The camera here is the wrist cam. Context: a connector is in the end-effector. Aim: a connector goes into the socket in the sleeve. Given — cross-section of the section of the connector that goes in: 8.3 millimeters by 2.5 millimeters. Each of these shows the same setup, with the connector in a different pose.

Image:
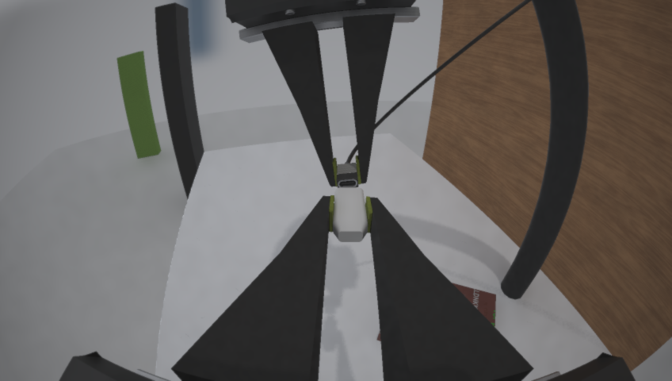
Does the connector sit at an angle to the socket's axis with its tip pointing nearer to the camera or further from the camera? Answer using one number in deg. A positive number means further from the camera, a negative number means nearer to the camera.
0.0
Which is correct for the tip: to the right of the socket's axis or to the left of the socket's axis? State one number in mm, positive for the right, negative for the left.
0.6
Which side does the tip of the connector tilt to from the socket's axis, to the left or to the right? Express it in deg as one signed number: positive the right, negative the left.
0.0
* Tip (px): x=348, y=188
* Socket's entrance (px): x=347, y=183
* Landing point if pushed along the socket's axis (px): x=348, y=186
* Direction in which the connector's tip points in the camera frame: [0.02, -0.46, 0.89]
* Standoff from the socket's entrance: 2.6 mm

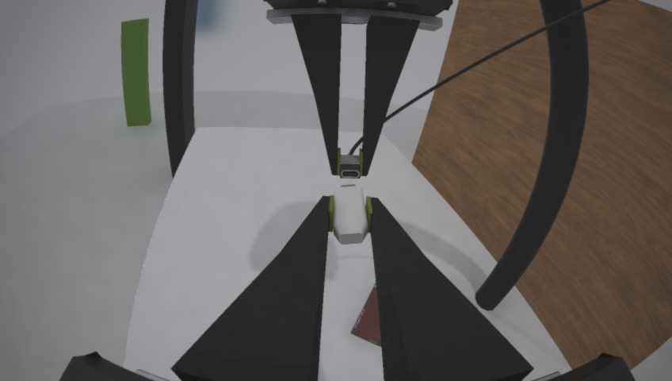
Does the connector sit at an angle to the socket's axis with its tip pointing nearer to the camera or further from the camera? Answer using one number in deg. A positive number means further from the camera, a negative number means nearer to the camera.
-1.8
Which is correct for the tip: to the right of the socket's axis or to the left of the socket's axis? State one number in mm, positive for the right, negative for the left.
-1.4
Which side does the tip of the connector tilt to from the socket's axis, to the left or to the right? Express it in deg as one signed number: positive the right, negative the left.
-0.8
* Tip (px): x=348, y=186
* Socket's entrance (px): x=350, y=174
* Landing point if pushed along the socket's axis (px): x=347, y=179
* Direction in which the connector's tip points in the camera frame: [0.00, -0.50, 0.86]
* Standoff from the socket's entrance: 9.2 mm

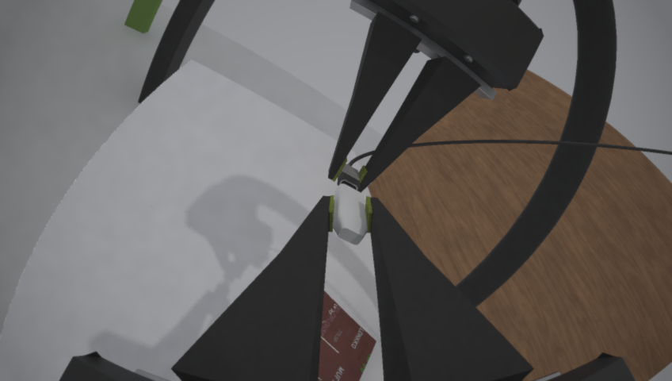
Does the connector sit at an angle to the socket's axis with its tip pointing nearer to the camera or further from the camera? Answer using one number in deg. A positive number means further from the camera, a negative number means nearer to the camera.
0.0
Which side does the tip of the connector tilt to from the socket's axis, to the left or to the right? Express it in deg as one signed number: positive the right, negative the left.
0.0
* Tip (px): x=348, y=188
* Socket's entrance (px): x=348, y=186
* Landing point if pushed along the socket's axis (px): x=348, y=186
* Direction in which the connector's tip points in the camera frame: [0.02, -0.46, 0.89]
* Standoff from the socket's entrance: 2.4 mm

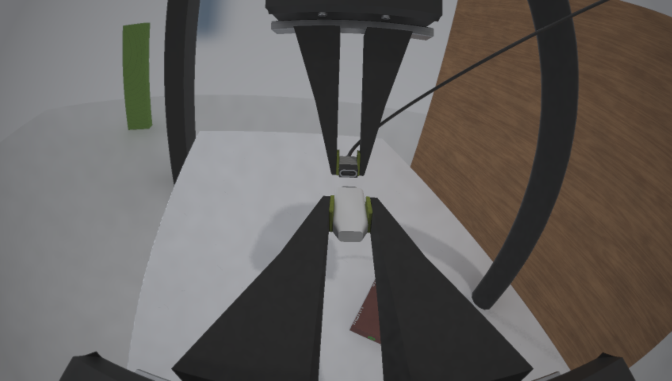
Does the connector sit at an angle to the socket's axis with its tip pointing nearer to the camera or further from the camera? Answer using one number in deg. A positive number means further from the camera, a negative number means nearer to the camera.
0.0
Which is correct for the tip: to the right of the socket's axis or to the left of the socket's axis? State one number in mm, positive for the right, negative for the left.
0.0
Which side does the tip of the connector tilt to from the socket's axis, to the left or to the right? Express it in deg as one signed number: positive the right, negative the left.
0.0
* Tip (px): x=348, y=188
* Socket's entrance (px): x=348, y=173
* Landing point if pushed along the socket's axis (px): x=348, y=173
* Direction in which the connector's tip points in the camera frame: [0.02, -0.46, 0.89]
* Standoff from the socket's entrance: 20.7 mm

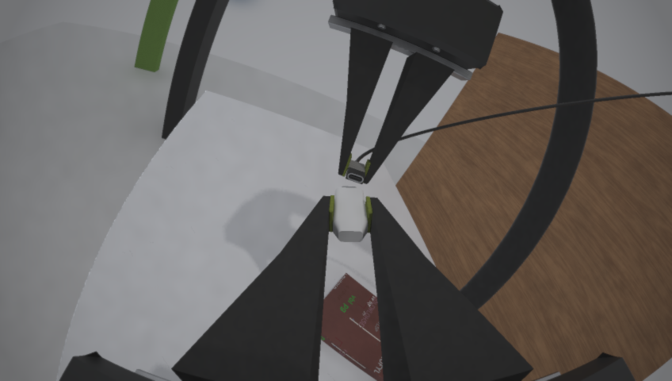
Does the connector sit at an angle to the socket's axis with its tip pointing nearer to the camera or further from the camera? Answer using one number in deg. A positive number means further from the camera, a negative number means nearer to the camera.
-0.8
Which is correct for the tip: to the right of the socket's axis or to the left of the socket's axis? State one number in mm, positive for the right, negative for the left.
-3.5
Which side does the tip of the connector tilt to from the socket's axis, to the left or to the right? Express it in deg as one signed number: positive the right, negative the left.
-2.8
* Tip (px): x=348, y=188
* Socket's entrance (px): x=355, y=178
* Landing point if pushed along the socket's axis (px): x=350, y=170
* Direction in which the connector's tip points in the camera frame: [0.02, -0.46, 0.89]
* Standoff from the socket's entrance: 27.2 mm
